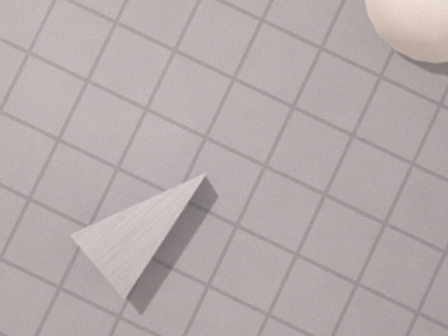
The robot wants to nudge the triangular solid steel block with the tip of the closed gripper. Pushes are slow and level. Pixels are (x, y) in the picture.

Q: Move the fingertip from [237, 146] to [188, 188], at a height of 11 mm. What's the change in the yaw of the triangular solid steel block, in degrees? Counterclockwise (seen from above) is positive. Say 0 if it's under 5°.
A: 0
